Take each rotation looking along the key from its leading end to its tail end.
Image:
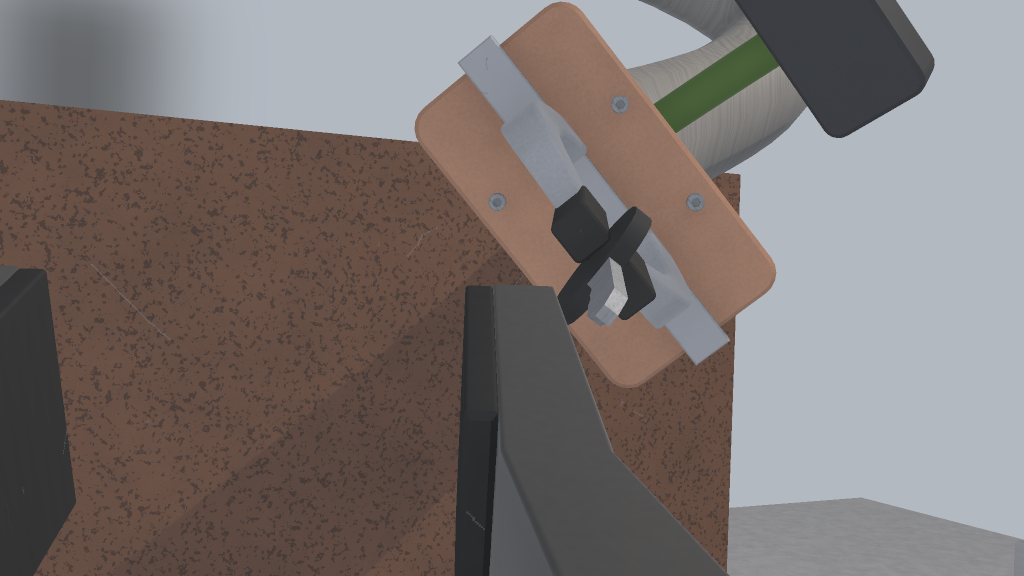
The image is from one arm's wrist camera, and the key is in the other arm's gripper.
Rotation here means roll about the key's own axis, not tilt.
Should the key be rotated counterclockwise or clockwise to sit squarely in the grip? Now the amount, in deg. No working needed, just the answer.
13° clockwise
